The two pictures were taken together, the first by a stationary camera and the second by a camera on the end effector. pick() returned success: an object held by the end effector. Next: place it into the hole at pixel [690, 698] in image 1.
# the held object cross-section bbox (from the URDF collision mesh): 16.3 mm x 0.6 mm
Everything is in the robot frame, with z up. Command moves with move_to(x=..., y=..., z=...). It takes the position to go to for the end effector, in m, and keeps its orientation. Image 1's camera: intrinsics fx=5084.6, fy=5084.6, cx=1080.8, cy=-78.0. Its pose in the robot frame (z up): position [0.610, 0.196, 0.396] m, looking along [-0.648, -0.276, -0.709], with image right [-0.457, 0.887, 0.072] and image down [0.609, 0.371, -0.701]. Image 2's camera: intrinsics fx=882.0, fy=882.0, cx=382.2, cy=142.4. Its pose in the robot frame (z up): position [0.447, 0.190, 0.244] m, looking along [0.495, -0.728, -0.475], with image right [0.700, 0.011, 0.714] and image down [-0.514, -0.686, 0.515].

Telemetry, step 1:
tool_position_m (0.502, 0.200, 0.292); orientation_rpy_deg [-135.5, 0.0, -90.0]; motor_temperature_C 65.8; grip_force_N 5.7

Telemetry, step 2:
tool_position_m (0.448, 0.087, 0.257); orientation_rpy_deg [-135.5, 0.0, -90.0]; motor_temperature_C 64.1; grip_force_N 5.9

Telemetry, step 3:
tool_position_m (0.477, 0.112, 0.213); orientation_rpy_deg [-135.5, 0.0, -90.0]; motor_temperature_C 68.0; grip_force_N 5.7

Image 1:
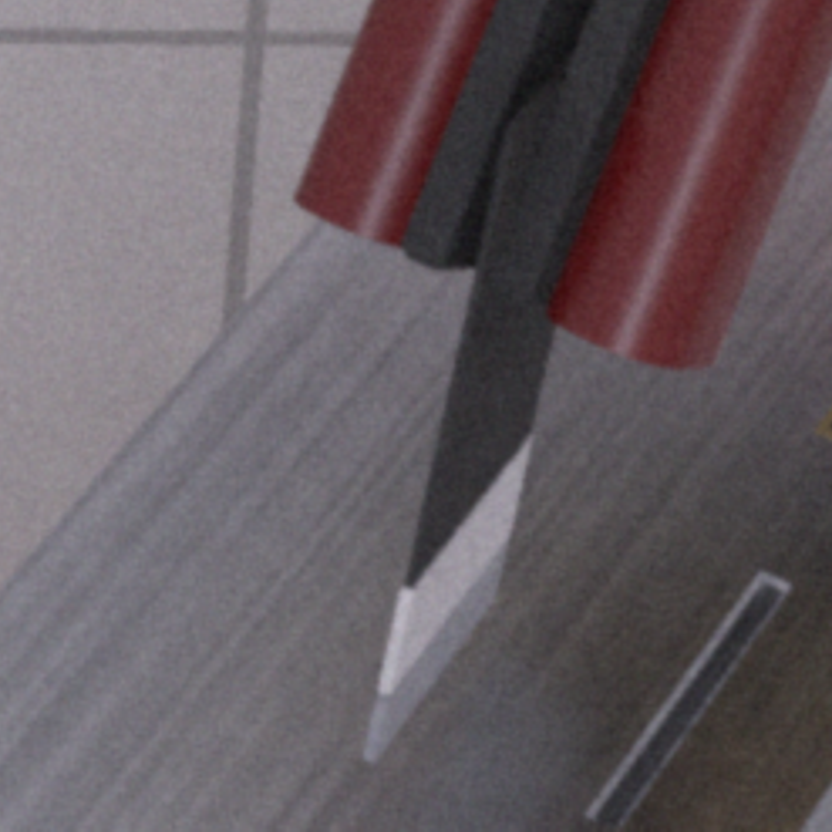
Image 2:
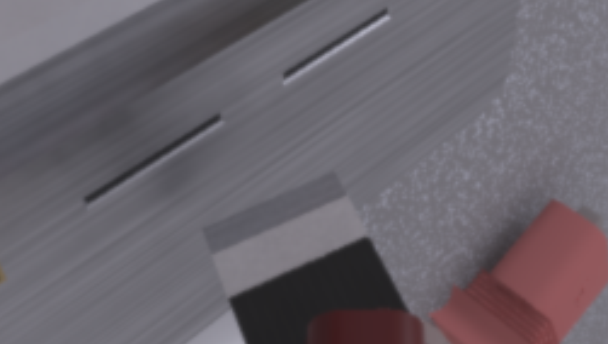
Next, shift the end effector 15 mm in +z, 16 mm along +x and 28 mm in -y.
move_to(x=0.493, y=0.084, z=0.228)
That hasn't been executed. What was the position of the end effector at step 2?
(0.448, 0.087, 0.257)
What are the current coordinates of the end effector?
(0.477, 0.112, 0.213)
